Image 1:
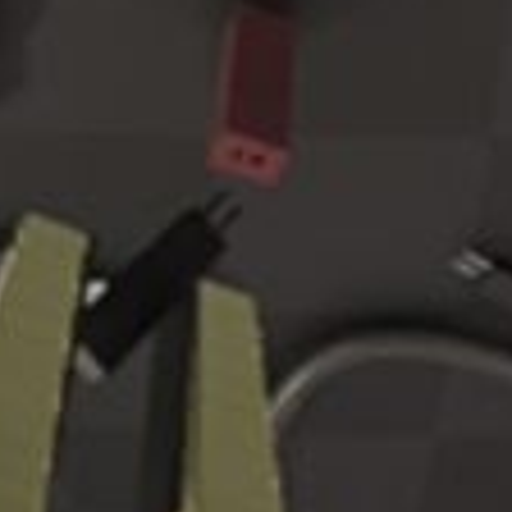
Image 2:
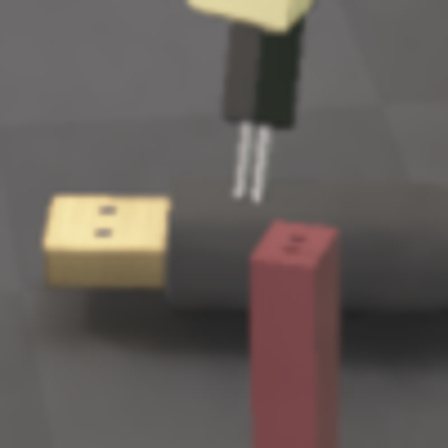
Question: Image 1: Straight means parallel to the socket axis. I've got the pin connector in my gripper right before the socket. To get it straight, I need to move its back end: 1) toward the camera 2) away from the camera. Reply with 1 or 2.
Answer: 2

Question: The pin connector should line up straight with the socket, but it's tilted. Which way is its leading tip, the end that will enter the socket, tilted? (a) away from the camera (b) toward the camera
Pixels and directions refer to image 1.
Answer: a

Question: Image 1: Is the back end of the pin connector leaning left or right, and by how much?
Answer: Left, 26°

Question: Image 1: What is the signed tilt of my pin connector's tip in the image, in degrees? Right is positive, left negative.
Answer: 26°

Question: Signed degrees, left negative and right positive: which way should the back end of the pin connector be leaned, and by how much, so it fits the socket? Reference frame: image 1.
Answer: +26°

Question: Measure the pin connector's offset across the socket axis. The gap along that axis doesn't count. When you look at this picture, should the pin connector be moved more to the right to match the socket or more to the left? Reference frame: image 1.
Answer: right

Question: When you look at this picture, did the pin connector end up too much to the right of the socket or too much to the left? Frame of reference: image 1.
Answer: left

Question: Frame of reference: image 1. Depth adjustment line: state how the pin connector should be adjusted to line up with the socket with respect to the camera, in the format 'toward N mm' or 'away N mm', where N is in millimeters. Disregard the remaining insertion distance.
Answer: toward 4 mm
